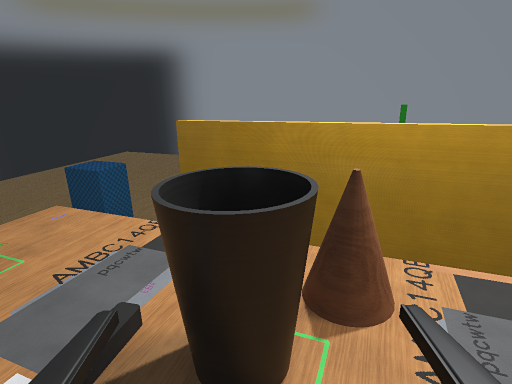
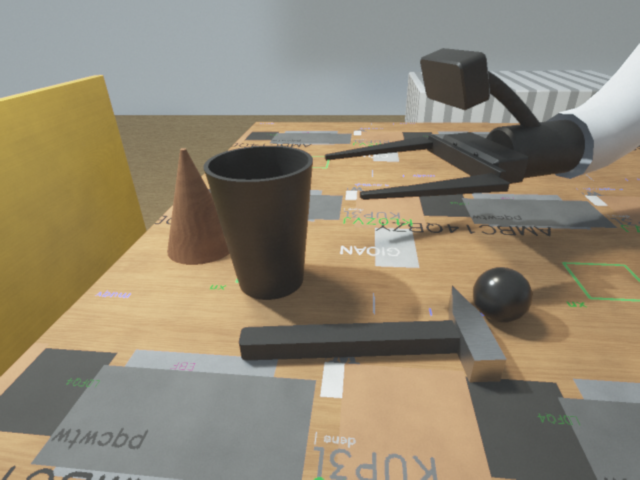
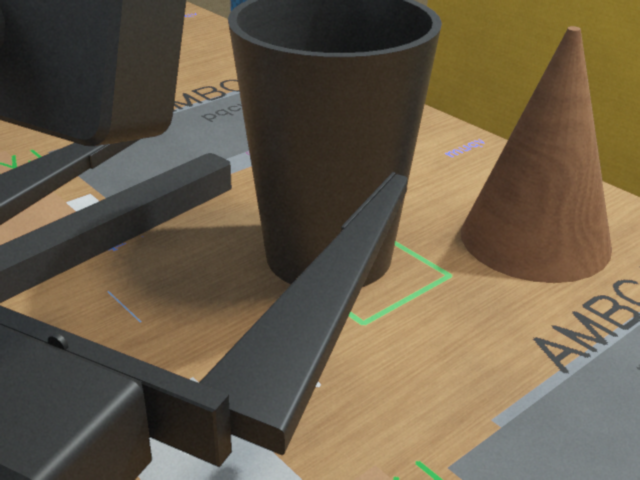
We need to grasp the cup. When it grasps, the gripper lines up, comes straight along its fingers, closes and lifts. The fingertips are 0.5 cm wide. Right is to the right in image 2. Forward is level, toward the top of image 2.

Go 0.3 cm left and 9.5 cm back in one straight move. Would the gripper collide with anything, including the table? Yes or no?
No
